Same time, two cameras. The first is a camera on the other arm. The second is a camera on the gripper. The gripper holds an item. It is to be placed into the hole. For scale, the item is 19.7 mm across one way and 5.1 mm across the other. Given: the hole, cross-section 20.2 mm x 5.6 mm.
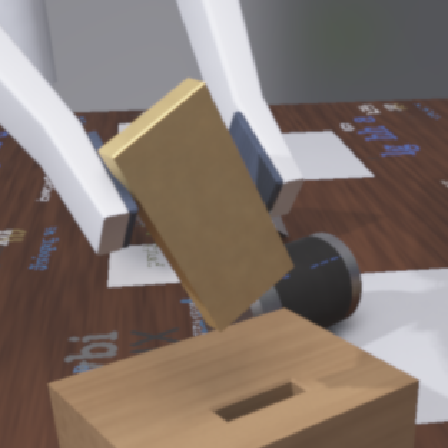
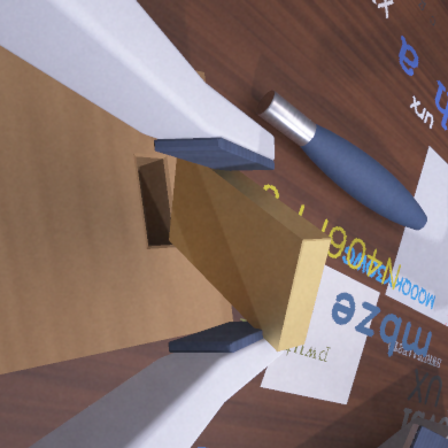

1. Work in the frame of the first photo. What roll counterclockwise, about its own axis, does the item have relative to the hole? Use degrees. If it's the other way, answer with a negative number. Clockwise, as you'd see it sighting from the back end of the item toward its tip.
-1
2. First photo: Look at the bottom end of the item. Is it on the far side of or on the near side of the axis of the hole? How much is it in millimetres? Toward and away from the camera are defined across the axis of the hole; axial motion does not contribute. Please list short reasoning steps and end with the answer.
The first photo: tip at (250, 295), hole at (261, 398)
The second photo: tip at (186, 194), hole at (156, 201)
Let g be the gap along the axis, d the offset away from the first photo's camera, and s the offset to the right in the first photo
s ≈ -1.5 mm
In the first photo it looks 20.0 mm out along the axis: 0.86 g + 0.5 d = 20.0
In the second photo it looks 5.3 mm out along the axis: 0.35 g - 0.65 d + 0.68 s = 5.3
Solving: g = 22.0 mm, d = 2.1 mm
Final answer: far side, 2.1 mm
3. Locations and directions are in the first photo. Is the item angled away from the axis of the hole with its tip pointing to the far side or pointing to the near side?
far side
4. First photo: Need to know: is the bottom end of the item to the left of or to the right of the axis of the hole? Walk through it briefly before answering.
Tip at (250, 295), hole at (261, 398)
Gap along the axis ≈ 22.0 mm
Pushed straight in, it lands at (253, 394)
Its miss has a component of 7.0 px left
Scale that way ≈ 4.81 px/mm
Offset = 7.0 / 4.81 = 1.5 mm
Final answer: left
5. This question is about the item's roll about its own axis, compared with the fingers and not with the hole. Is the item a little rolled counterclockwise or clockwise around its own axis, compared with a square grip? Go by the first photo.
counterclockwise
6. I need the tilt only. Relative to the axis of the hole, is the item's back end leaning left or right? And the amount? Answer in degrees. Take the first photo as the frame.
left, 22 degrees
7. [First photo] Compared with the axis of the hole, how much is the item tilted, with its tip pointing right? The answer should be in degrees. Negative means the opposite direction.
22
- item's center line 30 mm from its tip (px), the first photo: (179, 167)
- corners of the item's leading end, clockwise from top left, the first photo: (206, 324), (278, 259), (294, 267), (221, 333)
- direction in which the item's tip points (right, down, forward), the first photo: [0.37, 0.59, 0.72]
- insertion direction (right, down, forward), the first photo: [0.01, 0.84, 0.54]
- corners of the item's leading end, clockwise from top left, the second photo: (177, 143), (205, 146), (194, 238), (168, 239)
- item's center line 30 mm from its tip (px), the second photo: (269, 266)
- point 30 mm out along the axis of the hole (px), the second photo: (218, 190)
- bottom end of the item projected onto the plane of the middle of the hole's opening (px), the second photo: (144, 202)
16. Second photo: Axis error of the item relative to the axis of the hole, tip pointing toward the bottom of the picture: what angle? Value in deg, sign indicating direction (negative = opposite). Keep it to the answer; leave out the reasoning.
-27
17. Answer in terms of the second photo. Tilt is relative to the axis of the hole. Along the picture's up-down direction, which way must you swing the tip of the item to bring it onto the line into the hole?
Downward
